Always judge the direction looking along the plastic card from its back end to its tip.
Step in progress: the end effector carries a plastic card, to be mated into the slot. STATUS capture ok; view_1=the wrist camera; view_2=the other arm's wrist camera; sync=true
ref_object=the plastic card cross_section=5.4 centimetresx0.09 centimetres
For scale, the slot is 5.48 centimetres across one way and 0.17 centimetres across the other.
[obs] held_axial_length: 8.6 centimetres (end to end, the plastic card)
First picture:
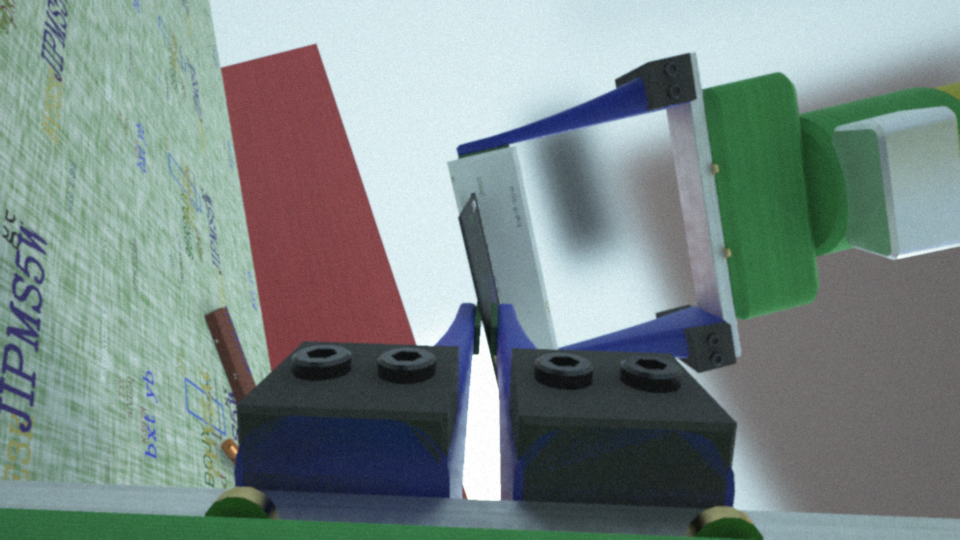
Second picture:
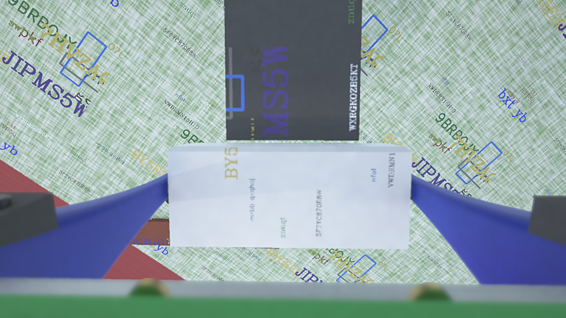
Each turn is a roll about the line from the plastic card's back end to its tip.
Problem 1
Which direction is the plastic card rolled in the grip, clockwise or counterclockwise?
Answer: counterclockwise
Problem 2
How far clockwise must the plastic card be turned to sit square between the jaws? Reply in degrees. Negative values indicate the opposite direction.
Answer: 14
